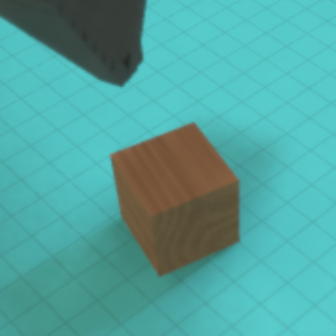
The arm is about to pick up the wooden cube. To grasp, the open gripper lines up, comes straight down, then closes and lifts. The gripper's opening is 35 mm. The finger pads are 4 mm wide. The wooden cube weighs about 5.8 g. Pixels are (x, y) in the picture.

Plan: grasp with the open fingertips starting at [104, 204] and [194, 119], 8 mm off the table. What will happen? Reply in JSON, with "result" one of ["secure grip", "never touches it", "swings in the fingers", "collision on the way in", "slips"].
{"result": "slips"}
